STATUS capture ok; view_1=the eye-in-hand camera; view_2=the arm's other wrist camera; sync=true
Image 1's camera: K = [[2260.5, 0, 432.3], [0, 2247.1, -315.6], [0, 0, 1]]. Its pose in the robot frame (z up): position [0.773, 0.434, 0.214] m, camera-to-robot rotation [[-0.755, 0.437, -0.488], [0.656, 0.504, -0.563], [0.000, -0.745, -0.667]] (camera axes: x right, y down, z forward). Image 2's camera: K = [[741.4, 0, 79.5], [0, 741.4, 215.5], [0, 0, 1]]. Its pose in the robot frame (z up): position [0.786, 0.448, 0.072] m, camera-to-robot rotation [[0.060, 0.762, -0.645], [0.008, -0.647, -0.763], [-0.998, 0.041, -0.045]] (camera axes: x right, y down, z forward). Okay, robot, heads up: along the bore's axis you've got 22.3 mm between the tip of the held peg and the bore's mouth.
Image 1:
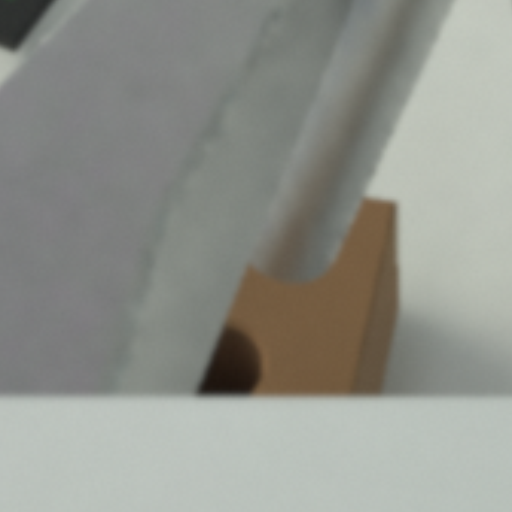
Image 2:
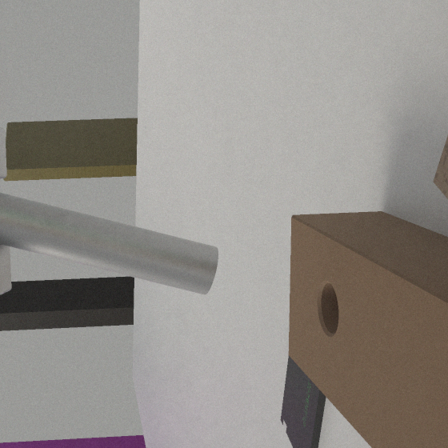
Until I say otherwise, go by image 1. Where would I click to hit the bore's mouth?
x=212, y=365
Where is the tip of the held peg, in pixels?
x=287, y=238
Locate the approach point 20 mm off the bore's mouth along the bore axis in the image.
x=198, y=245
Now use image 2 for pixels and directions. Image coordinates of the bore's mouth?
x=327, y=308
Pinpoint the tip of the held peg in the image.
x=210, y=270
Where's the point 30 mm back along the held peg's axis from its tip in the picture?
x=53, y=231
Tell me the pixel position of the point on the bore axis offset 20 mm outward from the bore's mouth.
x=222, y=313
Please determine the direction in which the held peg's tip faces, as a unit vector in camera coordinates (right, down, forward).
[0.97, 0.24, 0.05]
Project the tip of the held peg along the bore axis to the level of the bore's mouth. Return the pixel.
x=327, y=265
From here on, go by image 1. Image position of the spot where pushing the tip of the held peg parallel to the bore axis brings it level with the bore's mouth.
x=297, y=372
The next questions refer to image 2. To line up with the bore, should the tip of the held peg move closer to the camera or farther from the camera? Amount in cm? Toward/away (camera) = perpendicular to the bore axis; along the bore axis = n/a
farther, 0.18 cm
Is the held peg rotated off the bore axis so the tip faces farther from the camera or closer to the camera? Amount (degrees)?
farther, 2 degrees
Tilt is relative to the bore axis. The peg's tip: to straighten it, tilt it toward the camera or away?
Toward, by 2°.
